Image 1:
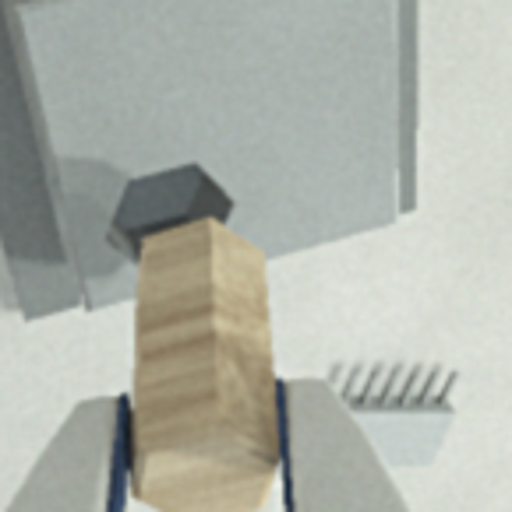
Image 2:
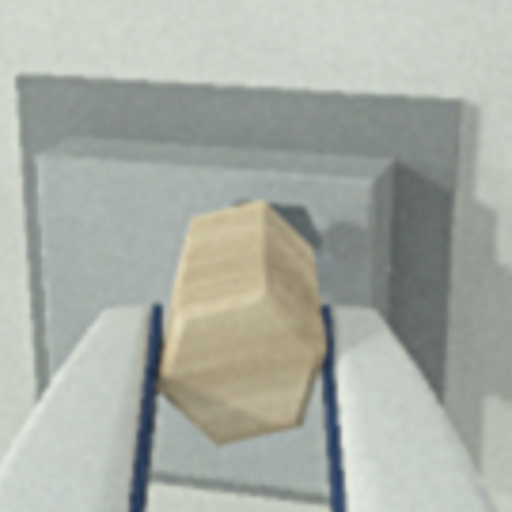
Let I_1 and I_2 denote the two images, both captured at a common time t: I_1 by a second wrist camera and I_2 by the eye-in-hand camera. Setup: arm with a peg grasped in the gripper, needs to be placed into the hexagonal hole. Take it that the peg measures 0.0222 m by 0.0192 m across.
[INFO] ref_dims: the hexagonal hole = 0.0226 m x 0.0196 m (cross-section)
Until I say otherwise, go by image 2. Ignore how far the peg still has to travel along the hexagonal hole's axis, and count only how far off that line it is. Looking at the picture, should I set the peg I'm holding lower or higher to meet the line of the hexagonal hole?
lower
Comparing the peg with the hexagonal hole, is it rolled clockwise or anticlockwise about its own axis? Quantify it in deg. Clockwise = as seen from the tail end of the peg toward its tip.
Anticlockwise, 14°
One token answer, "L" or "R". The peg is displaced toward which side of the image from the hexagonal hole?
L
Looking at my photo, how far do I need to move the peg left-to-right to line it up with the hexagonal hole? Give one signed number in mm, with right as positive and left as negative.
+1.3 mm
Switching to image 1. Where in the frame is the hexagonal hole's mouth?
(170, 220)
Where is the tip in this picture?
(199, 267)
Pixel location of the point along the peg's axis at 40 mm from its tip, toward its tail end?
(203, 449)
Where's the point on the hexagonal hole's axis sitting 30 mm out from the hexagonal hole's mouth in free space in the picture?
(227, 331)
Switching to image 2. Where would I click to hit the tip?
(243, 264)
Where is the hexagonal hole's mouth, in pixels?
(270, 261)
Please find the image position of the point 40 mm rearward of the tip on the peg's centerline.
(241, 354)
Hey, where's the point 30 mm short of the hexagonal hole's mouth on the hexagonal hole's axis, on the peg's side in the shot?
(213, 321)
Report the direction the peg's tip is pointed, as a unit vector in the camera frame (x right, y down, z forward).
[-0.02, -0.36, 0.93]
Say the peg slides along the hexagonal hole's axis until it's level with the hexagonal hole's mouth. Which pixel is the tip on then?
(262, 245)
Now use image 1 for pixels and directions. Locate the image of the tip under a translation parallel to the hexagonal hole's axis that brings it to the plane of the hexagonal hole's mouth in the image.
(180, 230)
